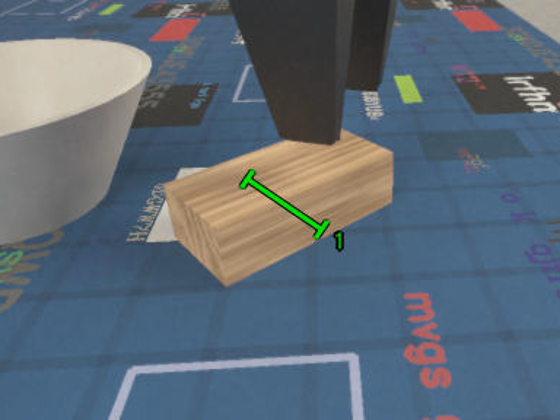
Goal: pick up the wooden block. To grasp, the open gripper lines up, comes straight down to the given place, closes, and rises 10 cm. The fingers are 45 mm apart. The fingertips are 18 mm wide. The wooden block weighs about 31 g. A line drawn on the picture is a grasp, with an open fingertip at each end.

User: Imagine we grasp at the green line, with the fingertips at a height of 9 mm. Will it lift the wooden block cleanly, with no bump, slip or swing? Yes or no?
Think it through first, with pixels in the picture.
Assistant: Open fingertips: [247, 179] and [321, 229]
Way in: clear.
The fingers overlap it by 12 mm from their tips.
Width at the pads: 34 mm
Once gripped, the pads press on it head-on.
Weight: about 31 g
Center of mass: [286, 194], 3 mm horizontally from the middle of where it's gripped
The pads can hold that.
Answer: Yes
